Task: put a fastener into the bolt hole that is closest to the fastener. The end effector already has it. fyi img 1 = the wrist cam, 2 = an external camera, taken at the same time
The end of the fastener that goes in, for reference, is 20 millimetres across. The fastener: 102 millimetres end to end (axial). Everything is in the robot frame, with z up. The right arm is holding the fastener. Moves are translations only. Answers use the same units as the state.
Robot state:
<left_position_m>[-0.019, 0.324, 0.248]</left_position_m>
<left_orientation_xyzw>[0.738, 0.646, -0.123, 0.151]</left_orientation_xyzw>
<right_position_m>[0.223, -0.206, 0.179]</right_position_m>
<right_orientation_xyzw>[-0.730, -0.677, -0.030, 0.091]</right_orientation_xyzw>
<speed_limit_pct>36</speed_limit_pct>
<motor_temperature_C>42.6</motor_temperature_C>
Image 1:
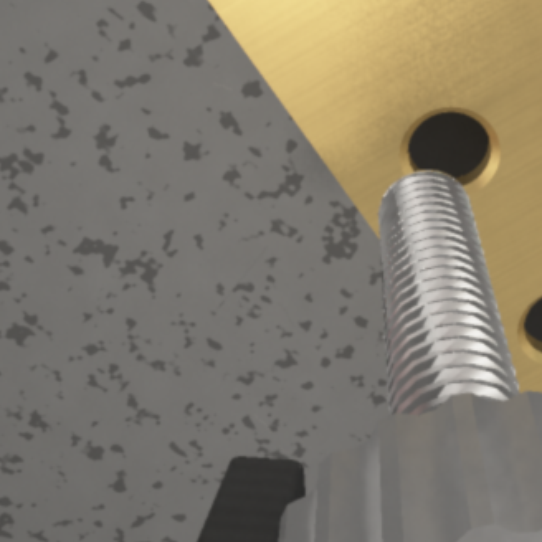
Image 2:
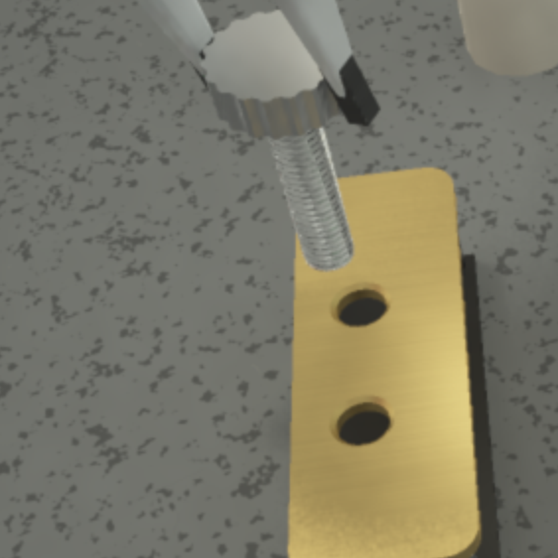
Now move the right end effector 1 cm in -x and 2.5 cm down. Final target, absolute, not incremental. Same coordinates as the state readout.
[0.213, -0.206, 0.154]
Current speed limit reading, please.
36%
